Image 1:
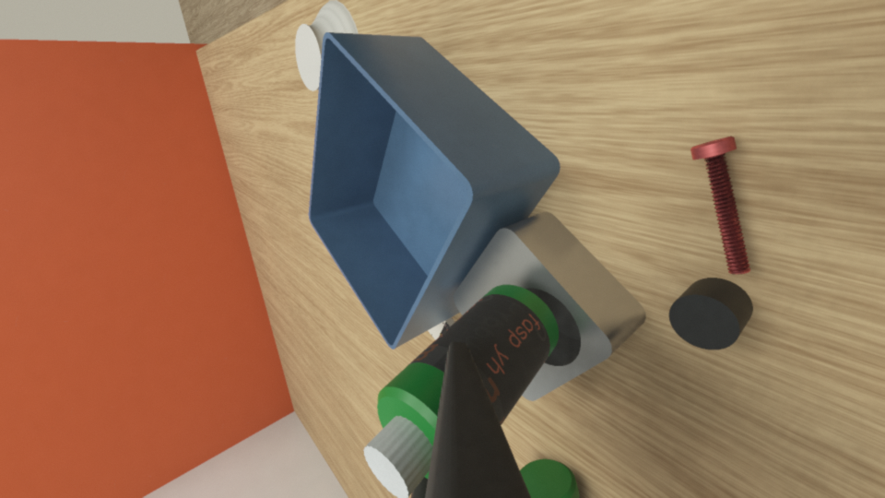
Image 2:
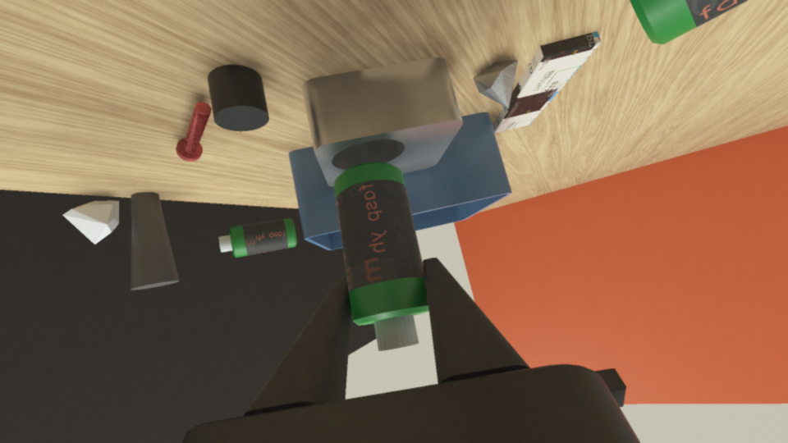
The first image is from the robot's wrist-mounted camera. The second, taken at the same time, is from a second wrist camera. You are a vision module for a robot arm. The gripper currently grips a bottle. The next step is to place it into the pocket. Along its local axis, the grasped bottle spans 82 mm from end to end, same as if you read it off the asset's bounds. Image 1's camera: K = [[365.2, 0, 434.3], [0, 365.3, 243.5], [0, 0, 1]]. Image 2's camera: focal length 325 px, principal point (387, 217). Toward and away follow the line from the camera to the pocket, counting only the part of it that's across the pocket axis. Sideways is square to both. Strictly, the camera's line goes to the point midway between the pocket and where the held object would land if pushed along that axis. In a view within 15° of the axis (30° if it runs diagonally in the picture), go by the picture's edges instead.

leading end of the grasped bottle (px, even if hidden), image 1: (520, 318)
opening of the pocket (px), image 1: (541, 327)
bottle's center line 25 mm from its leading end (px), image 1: (490, 352)
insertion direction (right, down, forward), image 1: [0.76, -0.29, 0.58]
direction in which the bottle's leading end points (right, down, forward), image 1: [0.62, -0.39, 0.68]
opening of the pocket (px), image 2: (368, 156)
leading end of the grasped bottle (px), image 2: (368, 177)
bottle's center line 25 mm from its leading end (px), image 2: (376, 223)
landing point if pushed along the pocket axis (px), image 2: (364, 162)
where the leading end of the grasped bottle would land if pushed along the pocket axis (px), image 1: (532, 310)
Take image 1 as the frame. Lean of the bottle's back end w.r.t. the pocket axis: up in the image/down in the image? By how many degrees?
10° down
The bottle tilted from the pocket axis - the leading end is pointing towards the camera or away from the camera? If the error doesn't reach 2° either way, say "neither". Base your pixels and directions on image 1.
away
